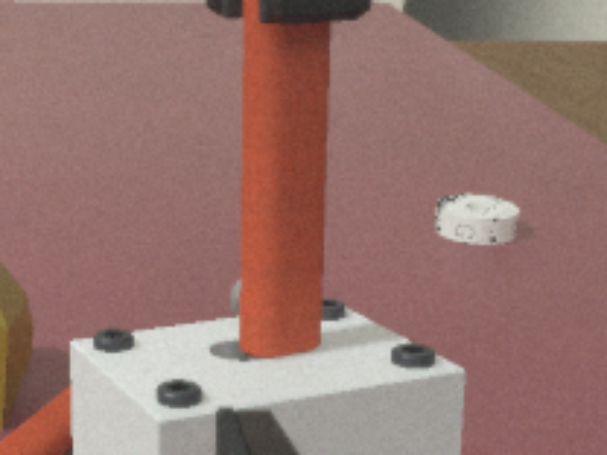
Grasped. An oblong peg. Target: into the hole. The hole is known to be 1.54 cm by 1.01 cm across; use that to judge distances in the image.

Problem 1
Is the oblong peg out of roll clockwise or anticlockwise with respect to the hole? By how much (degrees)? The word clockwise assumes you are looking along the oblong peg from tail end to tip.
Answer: Anticlockwise, 4°
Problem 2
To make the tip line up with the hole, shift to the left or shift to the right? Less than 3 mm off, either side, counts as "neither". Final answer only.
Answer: Left
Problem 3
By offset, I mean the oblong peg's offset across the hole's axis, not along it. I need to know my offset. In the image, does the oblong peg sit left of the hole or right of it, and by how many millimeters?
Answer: Right of it, 3.7 mm
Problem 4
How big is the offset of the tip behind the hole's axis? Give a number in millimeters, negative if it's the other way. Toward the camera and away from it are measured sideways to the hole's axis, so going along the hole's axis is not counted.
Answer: -0.6
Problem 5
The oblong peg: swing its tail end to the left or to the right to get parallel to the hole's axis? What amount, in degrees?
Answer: 0°
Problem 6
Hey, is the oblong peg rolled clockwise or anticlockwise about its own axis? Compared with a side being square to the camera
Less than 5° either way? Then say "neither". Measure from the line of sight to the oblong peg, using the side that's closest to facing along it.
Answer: Anticlockwise
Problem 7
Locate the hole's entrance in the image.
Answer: (256, 347)
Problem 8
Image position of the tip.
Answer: (280, 348)
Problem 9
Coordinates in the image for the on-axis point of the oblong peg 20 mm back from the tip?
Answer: (282, 225)
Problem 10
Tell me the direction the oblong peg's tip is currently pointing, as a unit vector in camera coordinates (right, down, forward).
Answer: [0.03, 0.96, 0.27]
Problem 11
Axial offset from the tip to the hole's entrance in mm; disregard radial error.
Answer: 0.2 mm
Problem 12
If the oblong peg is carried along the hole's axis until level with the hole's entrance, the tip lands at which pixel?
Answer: (280, 349)
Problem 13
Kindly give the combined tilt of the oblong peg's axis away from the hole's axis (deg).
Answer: 0°
